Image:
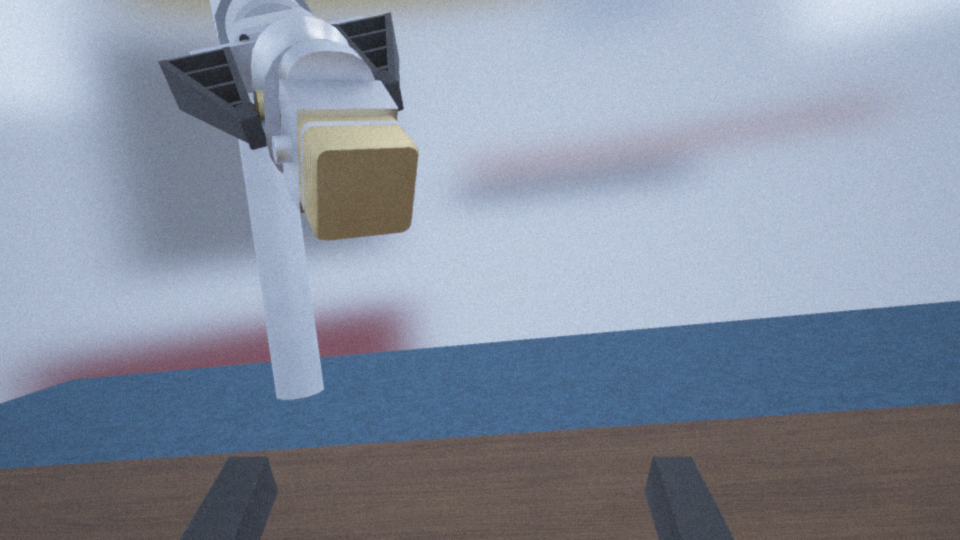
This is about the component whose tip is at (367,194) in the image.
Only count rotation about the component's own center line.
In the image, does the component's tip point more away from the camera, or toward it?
toward

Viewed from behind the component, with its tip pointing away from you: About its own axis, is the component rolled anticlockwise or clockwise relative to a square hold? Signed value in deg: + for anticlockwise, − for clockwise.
+14
